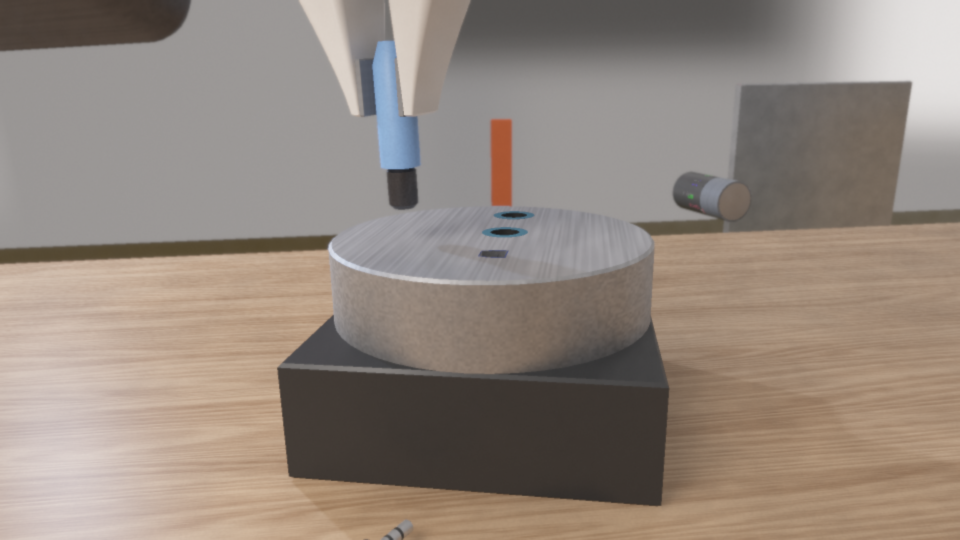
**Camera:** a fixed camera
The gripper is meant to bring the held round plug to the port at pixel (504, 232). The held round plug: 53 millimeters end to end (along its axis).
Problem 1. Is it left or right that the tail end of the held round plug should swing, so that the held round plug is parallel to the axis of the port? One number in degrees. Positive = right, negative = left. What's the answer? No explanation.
1

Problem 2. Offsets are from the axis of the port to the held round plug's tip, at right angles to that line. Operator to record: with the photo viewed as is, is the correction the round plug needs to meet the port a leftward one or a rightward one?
Rightward

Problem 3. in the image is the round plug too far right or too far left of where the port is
too far left

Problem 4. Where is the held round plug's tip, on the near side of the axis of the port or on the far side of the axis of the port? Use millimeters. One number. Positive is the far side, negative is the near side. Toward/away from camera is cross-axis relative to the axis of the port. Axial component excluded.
-3.6

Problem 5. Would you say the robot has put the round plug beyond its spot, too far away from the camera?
No

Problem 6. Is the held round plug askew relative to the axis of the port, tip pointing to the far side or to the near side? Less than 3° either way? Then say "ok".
ok

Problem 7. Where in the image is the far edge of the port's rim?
(503, 229)

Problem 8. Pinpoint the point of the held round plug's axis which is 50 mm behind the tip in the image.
(392, 50)

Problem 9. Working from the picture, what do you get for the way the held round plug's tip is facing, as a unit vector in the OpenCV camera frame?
[0.04, 0.95, 0.31]

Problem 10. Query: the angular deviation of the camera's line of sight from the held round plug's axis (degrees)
78°

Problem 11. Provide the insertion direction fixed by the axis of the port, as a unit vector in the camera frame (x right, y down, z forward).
[0.02, 0.96, 0.28]

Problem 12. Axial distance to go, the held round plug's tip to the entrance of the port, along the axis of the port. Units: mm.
10.1 mm

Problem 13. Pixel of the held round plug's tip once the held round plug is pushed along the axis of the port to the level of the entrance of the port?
(405, 237)

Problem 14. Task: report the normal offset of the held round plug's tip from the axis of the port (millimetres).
34.2 mm
